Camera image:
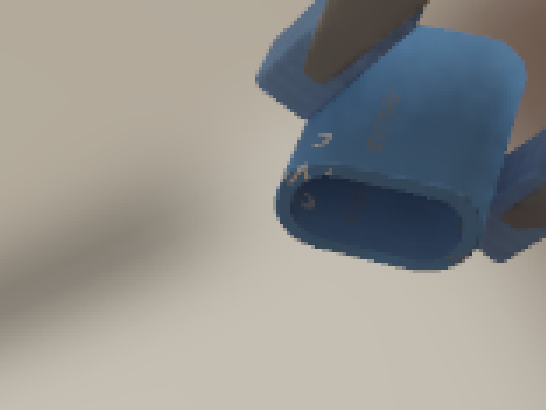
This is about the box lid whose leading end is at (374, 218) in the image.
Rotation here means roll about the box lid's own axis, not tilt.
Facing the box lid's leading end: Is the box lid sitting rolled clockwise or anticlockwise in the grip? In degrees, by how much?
30 degrees anticlockwise

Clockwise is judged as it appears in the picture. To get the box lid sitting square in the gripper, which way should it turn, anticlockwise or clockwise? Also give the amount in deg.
30 degrees clockwise

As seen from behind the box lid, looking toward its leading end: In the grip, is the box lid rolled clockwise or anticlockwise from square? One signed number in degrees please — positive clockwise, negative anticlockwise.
+30

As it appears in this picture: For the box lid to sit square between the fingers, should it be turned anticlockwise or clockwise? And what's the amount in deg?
30 degrees clockwise
